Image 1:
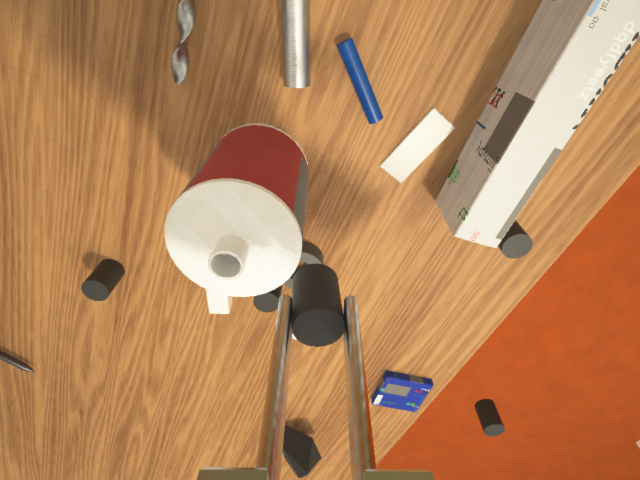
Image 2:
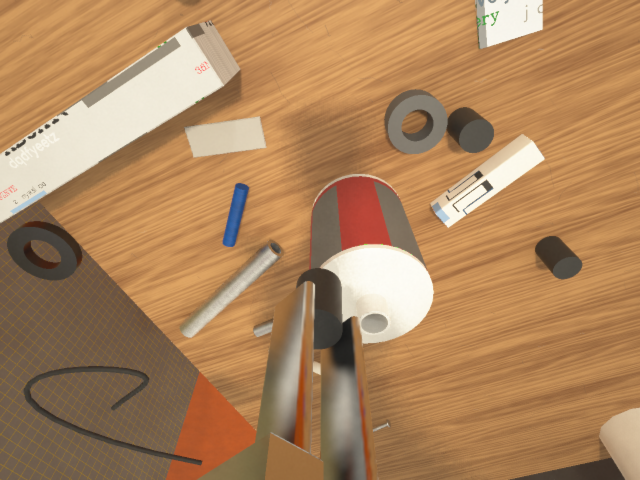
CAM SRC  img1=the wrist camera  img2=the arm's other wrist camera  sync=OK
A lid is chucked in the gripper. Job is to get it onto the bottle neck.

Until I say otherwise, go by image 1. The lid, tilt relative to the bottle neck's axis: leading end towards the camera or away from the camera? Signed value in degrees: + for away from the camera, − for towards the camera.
0

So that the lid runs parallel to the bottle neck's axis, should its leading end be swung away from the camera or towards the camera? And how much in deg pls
0°

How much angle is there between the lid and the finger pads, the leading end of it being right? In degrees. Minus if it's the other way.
-4

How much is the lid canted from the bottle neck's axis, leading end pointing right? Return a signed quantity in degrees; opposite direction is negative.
-4

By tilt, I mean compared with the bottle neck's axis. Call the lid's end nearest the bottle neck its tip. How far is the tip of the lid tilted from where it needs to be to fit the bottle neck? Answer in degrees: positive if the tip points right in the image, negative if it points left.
-4°
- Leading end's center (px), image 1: (315, 281)
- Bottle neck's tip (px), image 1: (225, 265)
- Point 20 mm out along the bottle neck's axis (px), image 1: (214, 297)
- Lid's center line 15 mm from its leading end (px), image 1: (317, 307)
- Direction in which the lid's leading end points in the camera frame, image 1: [-0.06, -0.54, 0.84]
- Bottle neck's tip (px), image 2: (374, 323)
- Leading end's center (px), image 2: (319, 286)
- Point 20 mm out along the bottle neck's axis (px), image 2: (380, 358)
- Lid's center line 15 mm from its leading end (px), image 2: (317, 310)
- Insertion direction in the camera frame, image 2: [0.00, -0.54, 0.84]
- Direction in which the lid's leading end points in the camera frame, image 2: [0.04, -0.48, 0.87]
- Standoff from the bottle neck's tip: 7.1 mm
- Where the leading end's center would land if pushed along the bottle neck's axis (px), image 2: (319, 276)
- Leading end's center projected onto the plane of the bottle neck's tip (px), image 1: (315, 271)

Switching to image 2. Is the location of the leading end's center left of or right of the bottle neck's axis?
Left

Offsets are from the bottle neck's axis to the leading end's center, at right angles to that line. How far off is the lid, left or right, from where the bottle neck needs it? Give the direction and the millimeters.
22.2 mm left
